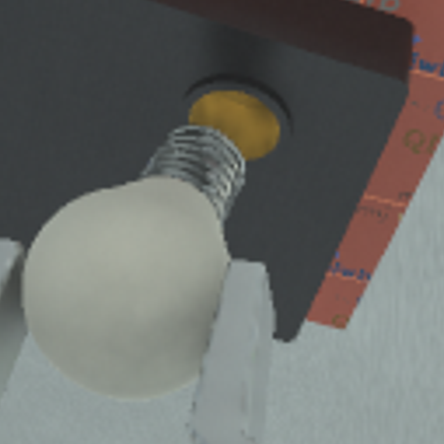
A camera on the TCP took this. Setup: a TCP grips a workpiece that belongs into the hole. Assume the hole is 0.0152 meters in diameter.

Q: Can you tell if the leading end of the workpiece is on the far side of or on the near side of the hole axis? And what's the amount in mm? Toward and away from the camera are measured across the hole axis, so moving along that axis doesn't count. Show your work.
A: Leading end at x=204, y=159, hole at x=234, y=126
Gap along the axis ≈ 12.3 mm
Pushed straight in, it lands at x=221, y=108
Its miss has a component of 12.9 px to the near side
Scale that way ≈ 4.45 px/mm
Offset = 12.9 / 4.45 = 2.9 mm
So: 2.9 mm to the near side

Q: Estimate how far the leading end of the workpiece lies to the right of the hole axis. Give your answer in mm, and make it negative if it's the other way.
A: -2.9

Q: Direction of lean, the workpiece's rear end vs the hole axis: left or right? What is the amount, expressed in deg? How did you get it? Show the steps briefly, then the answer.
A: Leading end at x=204, y=159
30 mm back along its center line: x=132, y=289
If it were straight, that would be at x=157, y=310
The difference has a component of 29.9 px left
At about 7.61 px/mm, that's 29.9 / 7.61 = 3.9 mm
Its rear end leans asin(3.9 / 30) = 7° that way, so its leading end points right
So: 7° left

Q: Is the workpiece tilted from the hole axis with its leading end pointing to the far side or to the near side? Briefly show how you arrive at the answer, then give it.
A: Leading end at x=204, y=159
30 mm back along its center line: x=132, y=289
If it were straight, that would be at x=157, y=310
The difference has a component of 11.0 px to the near side
At about 4.36 px/mm, that's 11.0 / 4.36 = 2.5 mm
Its rear end leans asin(2.5 / 30) = 5° that way, so its leading end points to the far side
So: Far side

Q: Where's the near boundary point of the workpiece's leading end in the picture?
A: x=214, y=127
